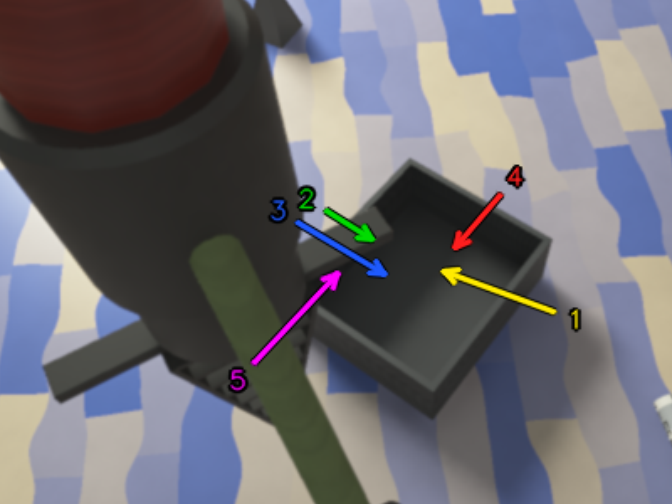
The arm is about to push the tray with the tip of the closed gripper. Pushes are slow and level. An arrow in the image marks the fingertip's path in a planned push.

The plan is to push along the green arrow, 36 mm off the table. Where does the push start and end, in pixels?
From (326, 211) to (372, 239)

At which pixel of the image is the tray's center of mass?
(420, 287)

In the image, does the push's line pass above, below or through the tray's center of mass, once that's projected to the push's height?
Through it

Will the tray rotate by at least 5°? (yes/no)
no
